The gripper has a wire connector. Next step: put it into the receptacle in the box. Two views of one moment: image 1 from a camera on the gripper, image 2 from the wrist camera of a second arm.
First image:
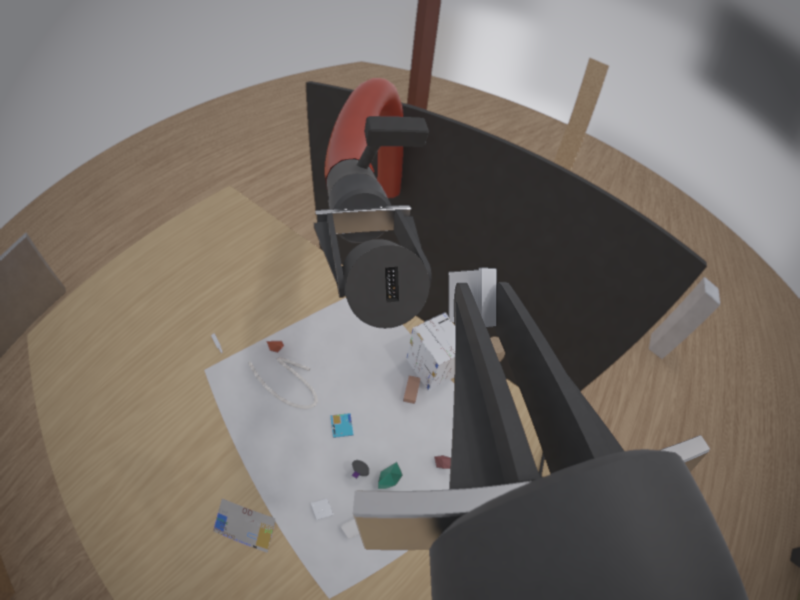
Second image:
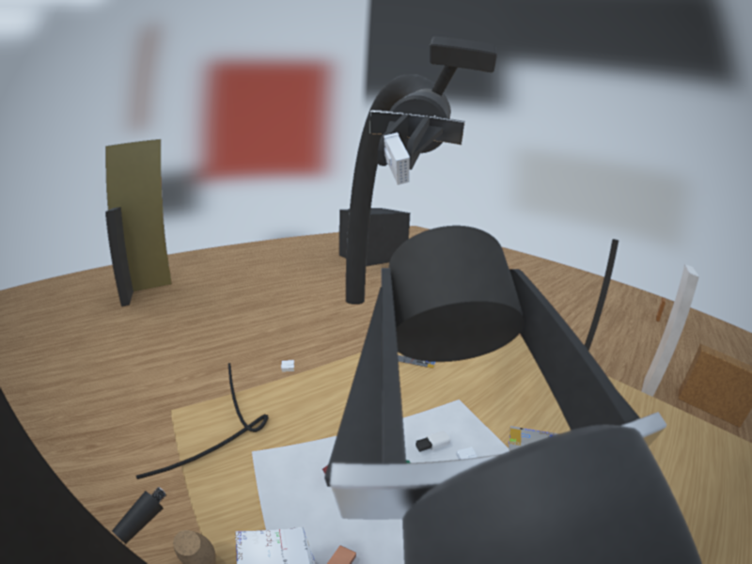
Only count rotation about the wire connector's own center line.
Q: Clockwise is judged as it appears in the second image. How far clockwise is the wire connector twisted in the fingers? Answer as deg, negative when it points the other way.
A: 0
